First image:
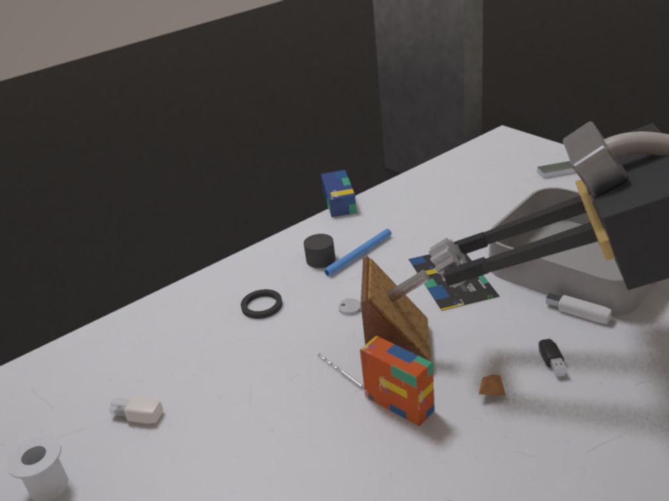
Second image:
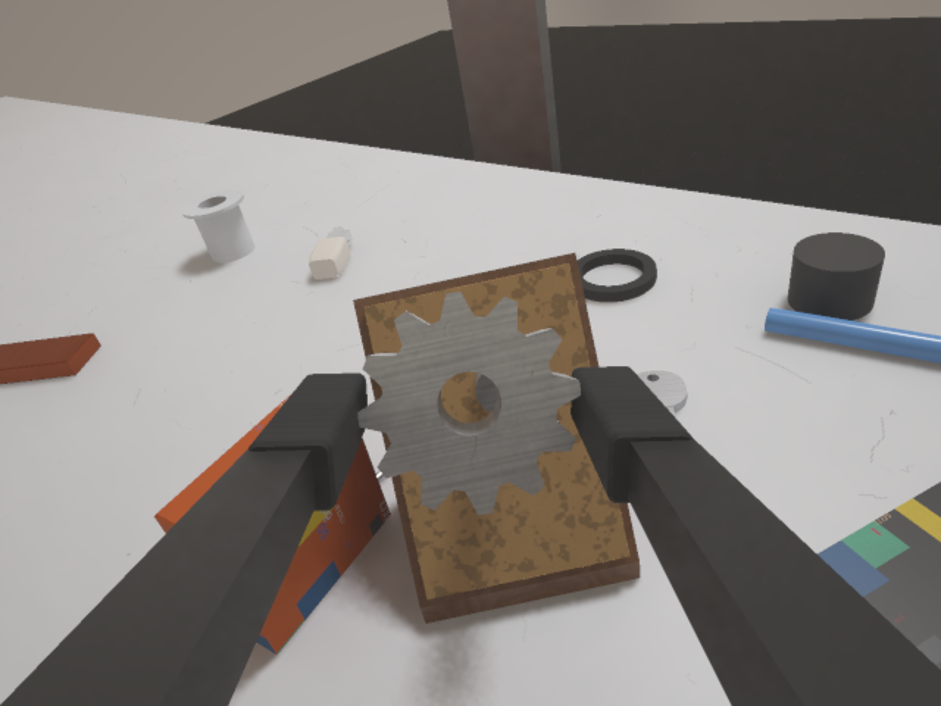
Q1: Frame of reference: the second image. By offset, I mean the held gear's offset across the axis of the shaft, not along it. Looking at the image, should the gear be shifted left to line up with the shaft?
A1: No
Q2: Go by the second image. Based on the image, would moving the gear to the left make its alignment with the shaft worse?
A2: Yes
